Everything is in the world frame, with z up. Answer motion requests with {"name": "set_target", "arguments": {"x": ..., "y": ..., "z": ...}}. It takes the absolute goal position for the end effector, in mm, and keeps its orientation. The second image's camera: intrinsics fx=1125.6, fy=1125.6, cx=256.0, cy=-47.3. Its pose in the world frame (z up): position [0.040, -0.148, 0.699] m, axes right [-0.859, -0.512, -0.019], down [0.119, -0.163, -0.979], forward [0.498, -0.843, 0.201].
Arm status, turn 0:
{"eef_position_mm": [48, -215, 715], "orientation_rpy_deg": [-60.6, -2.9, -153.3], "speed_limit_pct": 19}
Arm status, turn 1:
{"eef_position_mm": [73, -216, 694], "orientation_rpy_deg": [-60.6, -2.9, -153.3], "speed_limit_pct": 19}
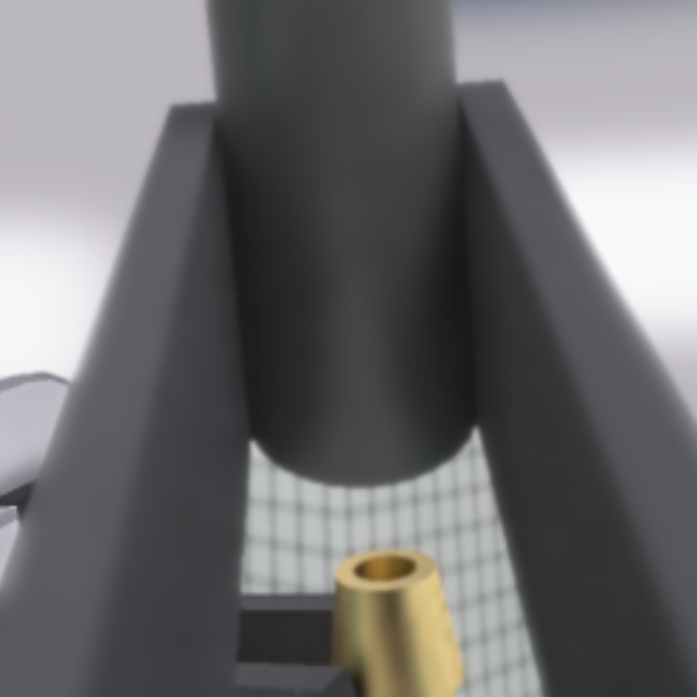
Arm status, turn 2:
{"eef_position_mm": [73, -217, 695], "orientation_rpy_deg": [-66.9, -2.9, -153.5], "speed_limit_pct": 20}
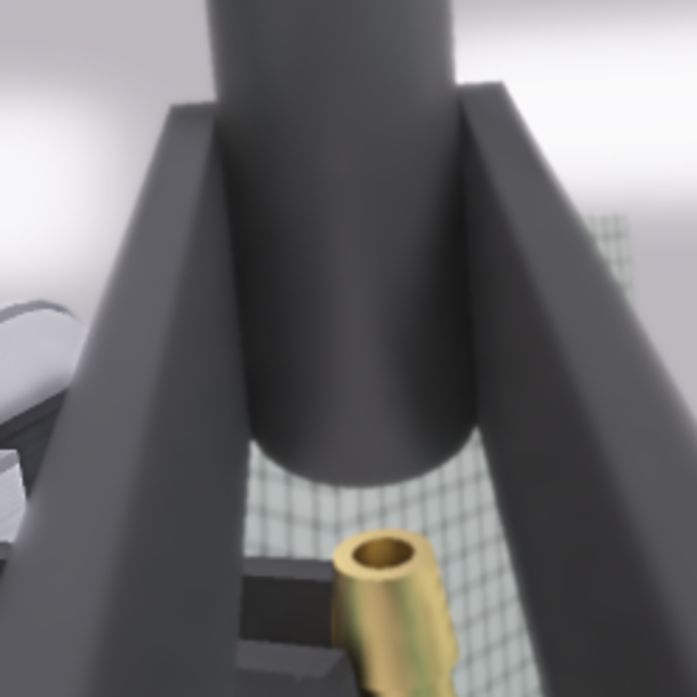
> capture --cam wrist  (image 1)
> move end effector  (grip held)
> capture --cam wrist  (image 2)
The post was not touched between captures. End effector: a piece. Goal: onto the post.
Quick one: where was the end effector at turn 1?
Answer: [73, -216, 694]

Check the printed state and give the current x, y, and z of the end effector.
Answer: [73, -217, 695]

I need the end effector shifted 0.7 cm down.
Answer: {"name": "set_target", "arguments": {"x": 73, "y": -217, "z": 688}}
